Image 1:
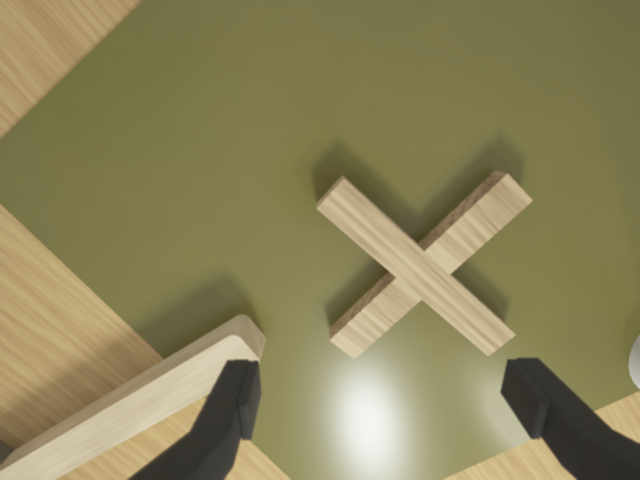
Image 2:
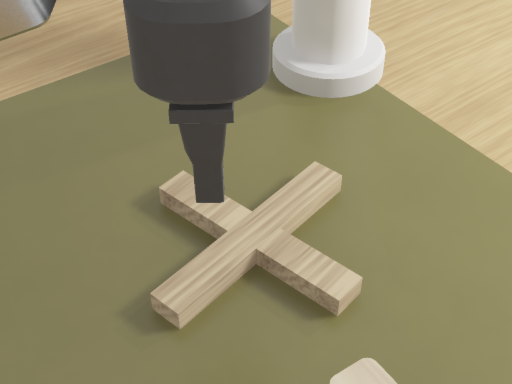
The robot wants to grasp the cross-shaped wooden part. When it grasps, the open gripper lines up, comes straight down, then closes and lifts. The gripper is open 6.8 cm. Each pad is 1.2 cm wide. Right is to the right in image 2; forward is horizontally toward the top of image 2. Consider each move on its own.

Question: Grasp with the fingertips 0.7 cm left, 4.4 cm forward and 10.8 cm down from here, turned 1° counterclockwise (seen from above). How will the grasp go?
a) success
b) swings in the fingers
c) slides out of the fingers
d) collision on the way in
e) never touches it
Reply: d

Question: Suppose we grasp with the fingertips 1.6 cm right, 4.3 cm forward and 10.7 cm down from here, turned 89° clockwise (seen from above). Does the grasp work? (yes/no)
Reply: yes

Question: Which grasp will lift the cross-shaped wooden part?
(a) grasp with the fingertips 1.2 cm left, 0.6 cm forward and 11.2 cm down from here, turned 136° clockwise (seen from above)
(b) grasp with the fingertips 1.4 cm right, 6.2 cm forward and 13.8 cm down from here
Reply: (a)

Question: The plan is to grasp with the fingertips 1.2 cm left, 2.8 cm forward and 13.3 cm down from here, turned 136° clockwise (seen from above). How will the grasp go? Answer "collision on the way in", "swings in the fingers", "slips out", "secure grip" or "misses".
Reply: collision on the way in

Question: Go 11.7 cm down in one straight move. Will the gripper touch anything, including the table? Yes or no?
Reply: Yes

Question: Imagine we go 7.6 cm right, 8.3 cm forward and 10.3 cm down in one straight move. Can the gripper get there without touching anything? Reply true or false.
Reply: true

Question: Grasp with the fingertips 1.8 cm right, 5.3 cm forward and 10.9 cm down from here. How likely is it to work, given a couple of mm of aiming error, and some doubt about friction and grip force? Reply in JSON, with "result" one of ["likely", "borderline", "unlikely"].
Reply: {"result": "borderline"}
